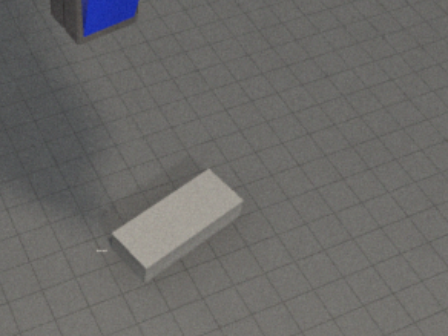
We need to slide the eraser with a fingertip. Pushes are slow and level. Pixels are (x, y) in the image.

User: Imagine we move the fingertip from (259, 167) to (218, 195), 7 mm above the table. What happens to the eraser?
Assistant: It slides along with almost no turn.
